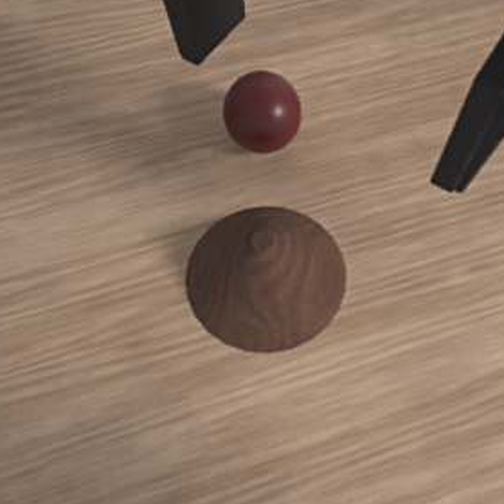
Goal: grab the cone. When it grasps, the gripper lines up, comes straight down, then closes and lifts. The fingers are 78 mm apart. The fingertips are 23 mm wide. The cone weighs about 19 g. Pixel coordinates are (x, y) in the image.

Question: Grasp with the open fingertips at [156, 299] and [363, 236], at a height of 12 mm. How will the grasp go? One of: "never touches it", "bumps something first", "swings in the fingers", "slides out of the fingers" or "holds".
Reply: slides out of the fingers
